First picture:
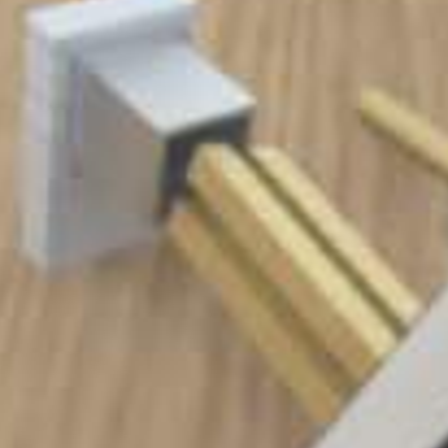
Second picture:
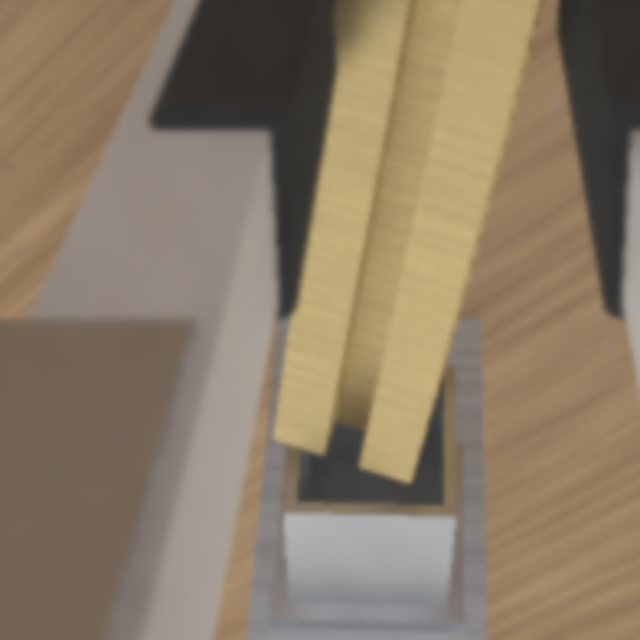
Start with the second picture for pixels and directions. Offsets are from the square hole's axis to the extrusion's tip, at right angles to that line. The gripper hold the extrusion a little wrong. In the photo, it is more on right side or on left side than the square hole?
Left side
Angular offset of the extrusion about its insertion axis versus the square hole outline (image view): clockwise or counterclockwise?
clockwise
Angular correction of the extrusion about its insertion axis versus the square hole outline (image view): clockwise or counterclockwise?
counterclockwise
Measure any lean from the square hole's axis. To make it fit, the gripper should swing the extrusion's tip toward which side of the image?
Right
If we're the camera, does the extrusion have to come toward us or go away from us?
toward us
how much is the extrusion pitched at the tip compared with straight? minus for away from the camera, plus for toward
+2°
